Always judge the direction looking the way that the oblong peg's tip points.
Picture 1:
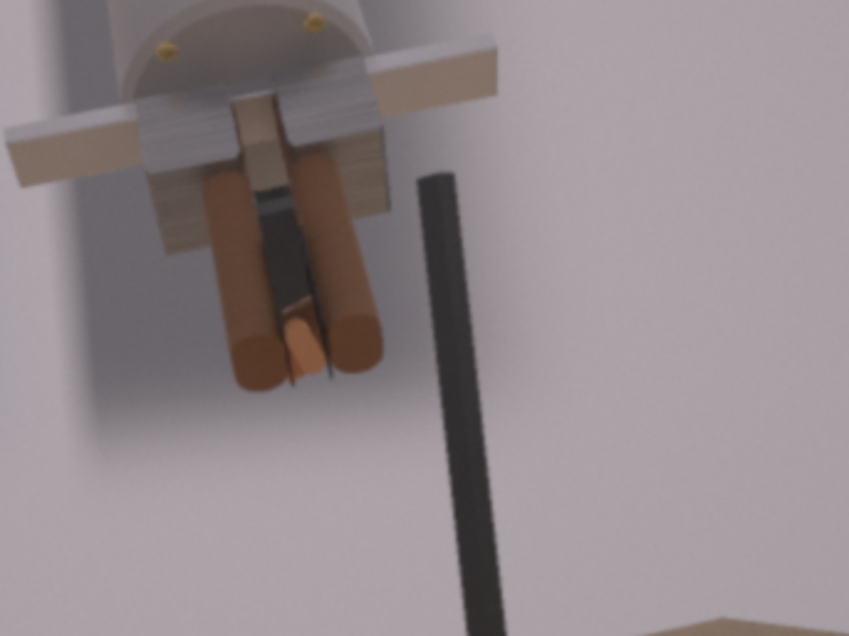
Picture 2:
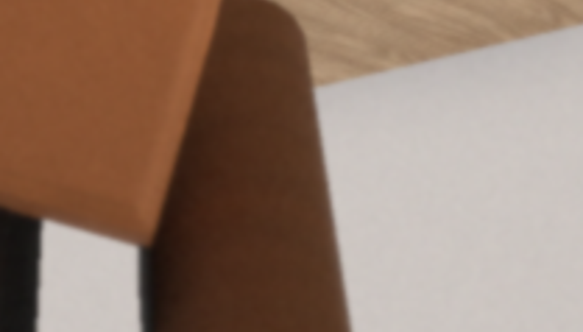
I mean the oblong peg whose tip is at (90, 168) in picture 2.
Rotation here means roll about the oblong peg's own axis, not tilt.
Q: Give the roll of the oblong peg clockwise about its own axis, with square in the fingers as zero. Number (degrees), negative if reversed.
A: 18.5
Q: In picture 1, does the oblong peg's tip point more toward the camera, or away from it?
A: toward
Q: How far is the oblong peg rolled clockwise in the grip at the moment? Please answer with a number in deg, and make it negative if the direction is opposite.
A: 18.5
